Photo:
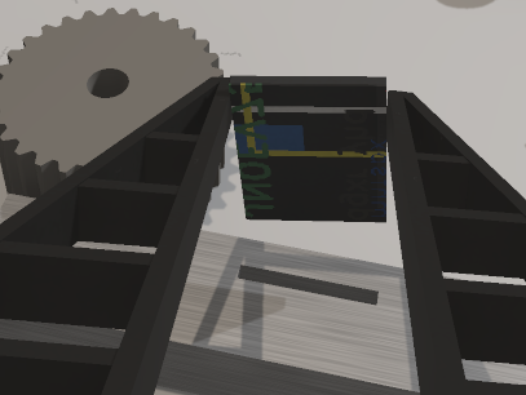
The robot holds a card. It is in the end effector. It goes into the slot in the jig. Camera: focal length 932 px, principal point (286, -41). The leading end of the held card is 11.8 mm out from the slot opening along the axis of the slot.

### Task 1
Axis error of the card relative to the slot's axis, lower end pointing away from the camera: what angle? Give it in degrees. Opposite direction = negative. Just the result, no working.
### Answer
-1

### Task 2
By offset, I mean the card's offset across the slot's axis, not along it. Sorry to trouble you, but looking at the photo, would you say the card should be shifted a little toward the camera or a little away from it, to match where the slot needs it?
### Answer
toward

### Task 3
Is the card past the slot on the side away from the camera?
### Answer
Yes

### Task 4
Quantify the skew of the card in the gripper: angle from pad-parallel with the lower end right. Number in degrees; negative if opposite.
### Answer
6

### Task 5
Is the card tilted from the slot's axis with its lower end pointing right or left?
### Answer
Right

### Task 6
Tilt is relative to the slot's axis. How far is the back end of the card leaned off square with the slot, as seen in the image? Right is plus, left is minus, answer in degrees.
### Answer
-6°

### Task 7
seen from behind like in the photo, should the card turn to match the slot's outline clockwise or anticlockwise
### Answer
clockwise

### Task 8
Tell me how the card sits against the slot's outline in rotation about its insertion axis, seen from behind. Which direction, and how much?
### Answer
Counterclockwise, 7 degrees
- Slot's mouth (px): (307, 284)
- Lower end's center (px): (315, 216)
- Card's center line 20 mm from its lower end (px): (310, 135)
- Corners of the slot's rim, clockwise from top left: (240, 264), (378, 291), (376, 305), (237, 278)
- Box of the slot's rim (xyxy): [237, 264, 378, 305]
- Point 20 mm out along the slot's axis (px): (313, 212)
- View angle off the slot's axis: 34°
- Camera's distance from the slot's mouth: 17.3 cm
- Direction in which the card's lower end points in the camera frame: [0.06, 0.81, 0.58]
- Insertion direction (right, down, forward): [-0.04, 0.79, 0.61]
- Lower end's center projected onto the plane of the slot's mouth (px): (312, 258)
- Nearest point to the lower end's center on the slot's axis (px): (311, 243)
